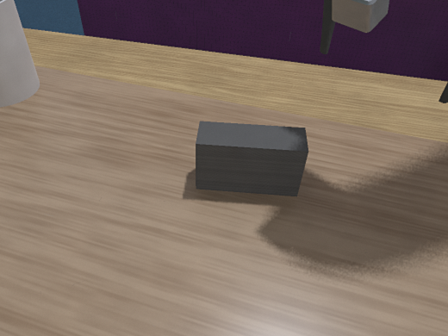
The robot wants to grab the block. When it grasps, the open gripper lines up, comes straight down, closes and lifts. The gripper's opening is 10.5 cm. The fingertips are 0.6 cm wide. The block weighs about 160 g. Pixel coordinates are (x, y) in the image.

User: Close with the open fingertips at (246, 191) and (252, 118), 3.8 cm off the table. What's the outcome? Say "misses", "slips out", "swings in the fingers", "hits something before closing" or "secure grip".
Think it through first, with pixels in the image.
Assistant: Way in: clear.
The fingers overlap it by 1.6 cm from their tips.
Width at the pads: 3.3 cm
Once gripped, the pads press on it head-on.
Weight: about 160 g
Center of mass: (248, 159), 0.2 cm horizontally from the middle of where it's gripped
The pads can hold that.
Answer: secure grip
